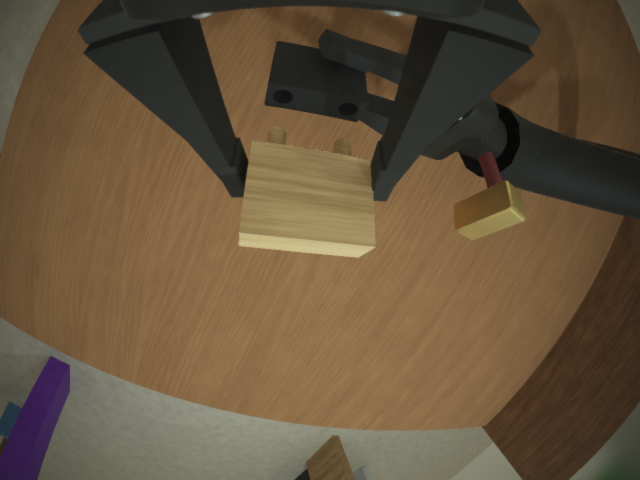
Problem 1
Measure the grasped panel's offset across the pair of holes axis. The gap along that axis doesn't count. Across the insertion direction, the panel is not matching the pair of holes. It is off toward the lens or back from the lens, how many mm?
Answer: Back from the lens, 10 mm.
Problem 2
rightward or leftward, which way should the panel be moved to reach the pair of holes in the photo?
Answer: rightward
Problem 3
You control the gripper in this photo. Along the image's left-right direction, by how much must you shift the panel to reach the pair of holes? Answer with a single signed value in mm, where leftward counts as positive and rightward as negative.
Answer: -2 mm
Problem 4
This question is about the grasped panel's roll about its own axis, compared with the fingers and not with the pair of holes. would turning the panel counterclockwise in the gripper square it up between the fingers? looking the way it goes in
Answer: yes
